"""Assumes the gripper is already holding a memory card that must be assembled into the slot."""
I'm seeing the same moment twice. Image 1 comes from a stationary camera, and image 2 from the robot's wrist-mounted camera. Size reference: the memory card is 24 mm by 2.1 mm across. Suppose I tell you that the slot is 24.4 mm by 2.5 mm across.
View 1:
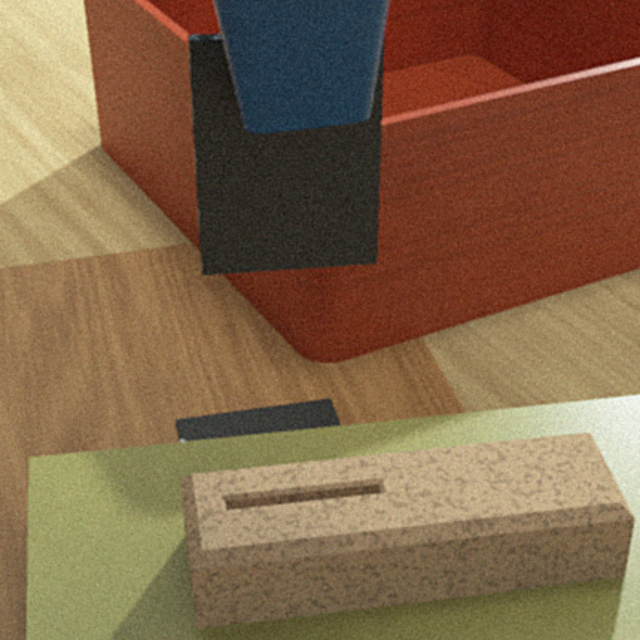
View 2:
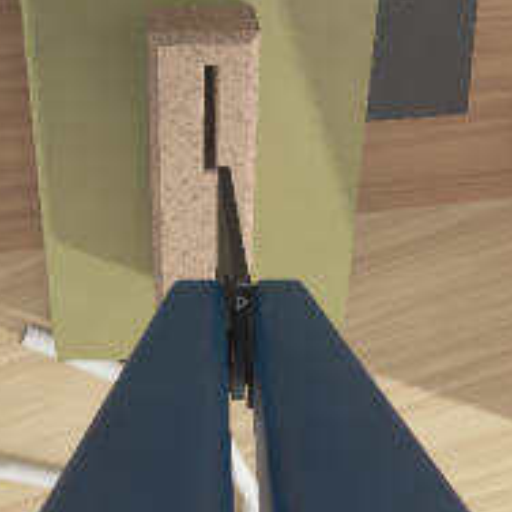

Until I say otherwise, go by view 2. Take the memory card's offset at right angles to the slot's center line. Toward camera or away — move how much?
1.1 mm away from the camera.

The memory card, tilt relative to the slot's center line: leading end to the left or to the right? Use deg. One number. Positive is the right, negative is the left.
-1

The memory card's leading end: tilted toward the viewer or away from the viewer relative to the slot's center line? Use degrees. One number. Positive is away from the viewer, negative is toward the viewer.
-1
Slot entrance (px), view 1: [303, 494]
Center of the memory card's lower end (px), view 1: [289, 266]
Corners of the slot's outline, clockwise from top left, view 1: [224, 497], [378, 480], [381, 490], [226, 507]
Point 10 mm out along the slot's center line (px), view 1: [302, 442]
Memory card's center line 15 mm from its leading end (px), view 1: [288, 163]
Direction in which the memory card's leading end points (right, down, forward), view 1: [-0.03, 0.79, 0.62]
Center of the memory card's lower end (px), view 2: [222, 224]
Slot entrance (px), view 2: [209, 120]
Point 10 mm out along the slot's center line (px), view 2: [212, 144]
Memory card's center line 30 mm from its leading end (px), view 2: [239, 335]
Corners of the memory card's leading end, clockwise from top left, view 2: [217, 165], [229, 164], [227, 278], [215, 278]
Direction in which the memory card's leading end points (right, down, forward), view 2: [-0.07, -0.60, 0.80]
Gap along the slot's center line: 40.5 mm
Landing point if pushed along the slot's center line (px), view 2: [209, 115]
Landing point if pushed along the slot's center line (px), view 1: [296, 495]
